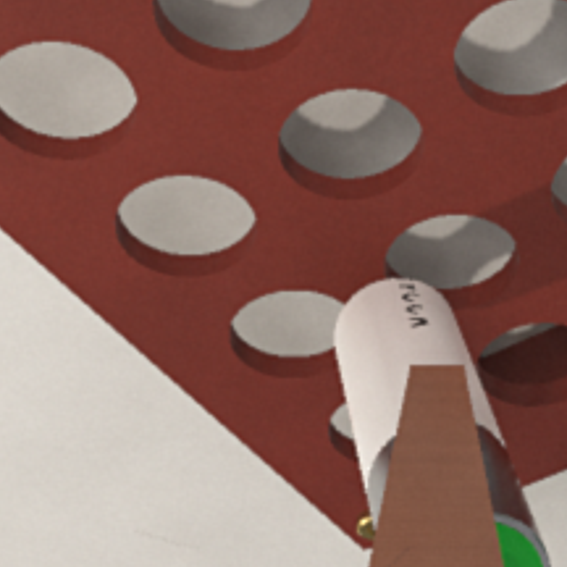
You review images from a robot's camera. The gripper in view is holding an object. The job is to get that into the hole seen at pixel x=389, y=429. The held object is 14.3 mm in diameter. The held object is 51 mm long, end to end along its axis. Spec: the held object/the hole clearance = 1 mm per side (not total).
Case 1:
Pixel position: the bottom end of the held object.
x=394, y=333
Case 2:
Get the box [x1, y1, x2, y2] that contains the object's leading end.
[334, 277, 454, 387]
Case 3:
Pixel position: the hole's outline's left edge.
x=328, y=433
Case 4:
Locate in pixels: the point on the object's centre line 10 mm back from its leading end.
x=406, y=372
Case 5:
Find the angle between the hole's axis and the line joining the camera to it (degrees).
52
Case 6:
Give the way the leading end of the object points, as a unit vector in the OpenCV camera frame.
[-0.14, -0.32, 0.94]
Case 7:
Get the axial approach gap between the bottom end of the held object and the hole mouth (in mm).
7.6
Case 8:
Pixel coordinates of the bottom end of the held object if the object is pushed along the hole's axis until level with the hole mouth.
x=391, y=285
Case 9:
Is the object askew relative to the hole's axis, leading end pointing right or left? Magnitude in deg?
6° left
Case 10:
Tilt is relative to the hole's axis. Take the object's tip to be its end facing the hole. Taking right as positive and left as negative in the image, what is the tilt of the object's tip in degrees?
-6°
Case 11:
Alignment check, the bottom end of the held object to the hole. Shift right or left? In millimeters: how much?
1.4 mm left
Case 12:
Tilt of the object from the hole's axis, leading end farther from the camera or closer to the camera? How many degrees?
22° farther
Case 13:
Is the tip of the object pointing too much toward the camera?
No
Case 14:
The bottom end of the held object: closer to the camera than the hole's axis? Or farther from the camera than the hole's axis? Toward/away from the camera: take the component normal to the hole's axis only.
Closer
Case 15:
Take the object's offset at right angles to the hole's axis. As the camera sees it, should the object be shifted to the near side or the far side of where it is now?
the far side
